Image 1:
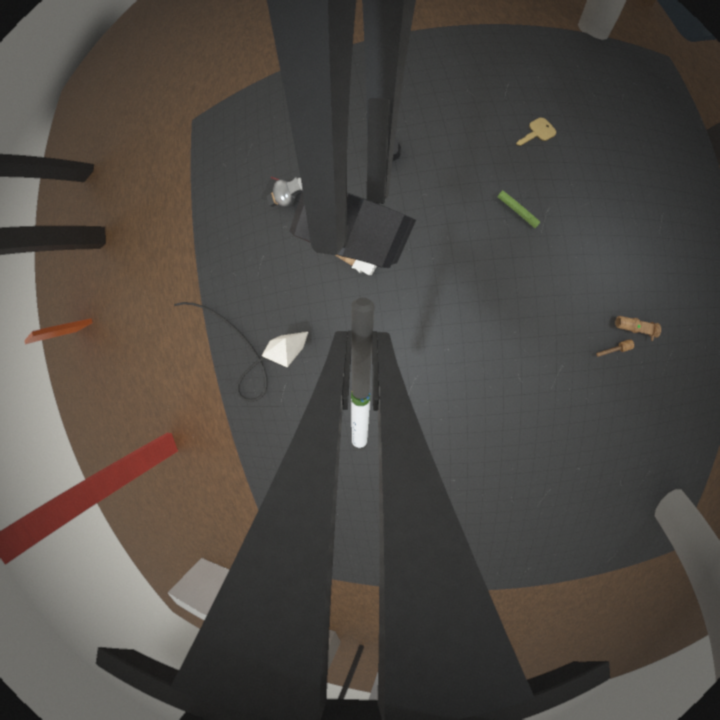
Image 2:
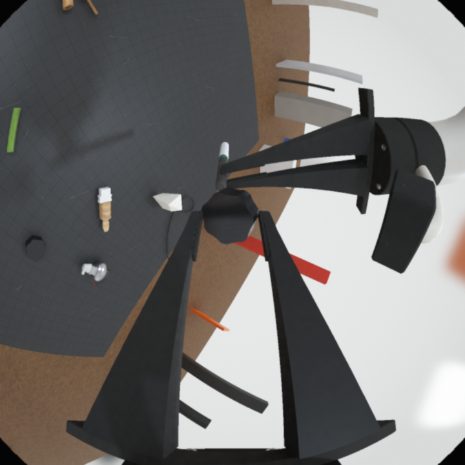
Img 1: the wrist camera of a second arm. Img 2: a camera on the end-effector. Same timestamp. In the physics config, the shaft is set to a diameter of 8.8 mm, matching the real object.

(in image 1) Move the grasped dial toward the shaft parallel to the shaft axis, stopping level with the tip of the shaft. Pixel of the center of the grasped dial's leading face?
(345, 316)
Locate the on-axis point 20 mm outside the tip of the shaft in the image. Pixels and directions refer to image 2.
(219, 200)
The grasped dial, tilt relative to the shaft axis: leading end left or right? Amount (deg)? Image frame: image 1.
20° left
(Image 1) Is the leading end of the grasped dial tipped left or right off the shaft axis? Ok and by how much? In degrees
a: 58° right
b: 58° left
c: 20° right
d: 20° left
d
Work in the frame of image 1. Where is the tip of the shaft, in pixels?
(363, 301)
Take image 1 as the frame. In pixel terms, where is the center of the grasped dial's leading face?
(343, 244)
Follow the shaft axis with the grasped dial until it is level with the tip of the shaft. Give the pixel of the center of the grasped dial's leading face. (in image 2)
(233, 190)
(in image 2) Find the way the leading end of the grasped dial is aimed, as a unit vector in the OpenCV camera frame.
[0.34, -0.43, 0.84]
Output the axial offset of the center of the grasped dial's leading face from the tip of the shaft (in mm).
28.0
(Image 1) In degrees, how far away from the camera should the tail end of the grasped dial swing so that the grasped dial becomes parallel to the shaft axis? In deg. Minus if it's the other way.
-16
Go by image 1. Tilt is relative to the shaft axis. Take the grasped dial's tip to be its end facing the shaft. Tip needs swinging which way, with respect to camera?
Away from the camera.
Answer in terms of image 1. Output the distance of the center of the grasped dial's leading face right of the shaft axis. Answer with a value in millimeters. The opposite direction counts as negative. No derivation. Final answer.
-6.6
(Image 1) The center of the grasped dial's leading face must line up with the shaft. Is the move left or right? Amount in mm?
6.6 mm right
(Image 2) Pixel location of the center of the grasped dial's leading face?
(234, 211)
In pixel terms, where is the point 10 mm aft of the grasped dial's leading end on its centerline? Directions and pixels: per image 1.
(355, 213)
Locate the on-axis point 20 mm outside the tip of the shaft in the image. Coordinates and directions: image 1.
(364, 254)
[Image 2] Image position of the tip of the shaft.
(220, 187)
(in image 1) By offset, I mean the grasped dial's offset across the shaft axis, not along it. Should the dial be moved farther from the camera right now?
Yes
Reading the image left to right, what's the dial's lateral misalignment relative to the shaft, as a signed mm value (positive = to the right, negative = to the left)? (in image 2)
+10.5 mm
